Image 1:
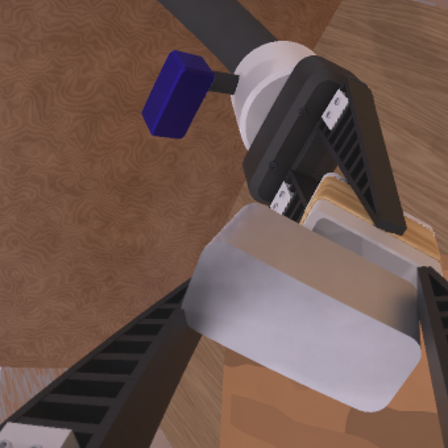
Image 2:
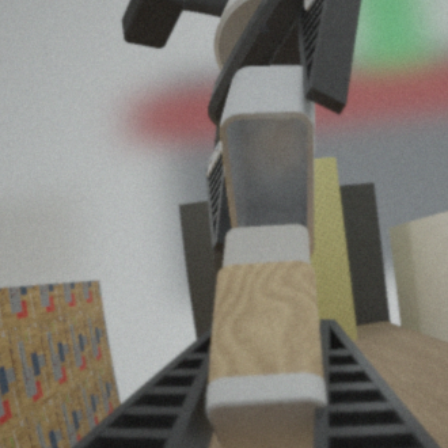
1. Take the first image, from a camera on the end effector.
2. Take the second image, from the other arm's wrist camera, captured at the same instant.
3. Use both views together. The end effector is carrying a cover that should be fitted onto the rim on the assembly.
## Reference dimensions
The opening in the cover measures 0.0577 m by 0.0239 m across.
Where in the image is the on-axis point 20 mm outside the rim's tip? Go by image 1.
(366, 293)
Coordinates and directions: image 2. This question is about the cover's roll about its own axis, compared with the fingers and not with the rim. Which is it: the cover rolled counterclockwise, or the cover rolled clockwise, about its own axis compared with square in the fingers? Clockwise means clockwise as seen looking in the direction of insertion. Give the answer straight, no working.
clockwise
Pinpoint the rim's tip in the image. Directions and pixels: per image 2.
(273, 296)
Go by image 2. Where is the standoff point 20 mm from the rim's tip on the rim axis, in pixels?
(274, 252)
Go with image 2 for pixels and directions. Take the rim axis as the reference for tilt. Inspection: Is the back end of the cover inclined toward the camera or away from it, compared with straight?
The back end is inclined 2° toward the camera.
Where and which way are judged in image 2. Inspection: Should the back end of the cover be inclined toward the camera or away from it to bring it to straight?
The back end should be inclined 2° away from the camera.
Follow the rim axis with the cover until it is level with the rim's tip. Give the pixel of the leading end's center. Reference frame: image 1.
(325, 247)
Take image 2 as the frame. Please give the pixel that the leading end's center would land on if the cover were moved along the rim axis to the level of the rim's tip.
(268, 255)
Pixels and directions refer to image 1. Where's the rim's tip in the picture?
(367, 269)
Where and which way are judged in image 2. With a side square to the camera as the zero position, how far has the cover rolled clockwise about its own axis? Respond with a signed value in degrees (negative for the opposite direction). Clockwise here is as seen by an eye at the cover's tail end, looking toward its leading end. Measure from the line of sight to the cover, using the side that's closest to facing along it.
6
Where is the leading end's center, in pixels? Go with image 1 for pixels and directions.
(316, 280)
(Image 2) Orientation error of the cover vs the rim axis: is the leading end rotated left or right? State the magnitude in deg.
1° left
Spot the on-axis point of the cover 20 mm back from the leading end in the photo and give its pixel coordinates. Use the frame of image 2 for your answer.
(273, 160)
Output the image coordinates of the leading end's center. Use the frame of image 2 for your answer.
(270, 195)
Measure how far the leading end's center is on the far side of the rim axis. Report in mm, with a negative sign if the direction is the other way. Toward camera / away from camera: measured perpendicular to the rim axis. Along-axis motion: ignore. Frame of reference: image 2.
-17.4
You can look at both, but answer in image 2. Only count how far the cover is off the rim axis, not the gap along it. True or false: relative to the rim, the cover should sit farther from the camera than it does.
True
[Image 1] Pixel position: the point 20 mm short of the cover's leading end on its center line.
(305, 311)
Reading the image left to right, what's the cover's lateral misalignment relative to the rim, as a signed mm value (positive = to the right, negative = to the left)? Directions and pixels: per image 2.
-1.6 mm
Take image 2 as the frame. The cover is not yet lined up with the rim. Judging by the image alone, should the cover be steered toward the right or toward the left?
Toward the right
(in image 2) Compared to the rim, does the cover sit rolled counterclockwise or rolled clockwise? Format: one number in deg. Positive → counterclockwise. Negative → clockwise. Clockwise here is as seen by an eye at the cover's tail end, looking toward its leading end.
1
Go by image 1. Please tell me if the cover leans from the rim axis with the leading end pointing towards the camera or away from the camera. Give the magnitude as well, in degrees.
1° towards
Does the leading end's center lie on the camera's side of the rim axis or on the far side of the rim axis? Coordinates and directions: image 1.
camera's side
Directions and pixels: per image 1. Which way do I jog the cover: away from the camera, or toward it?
away
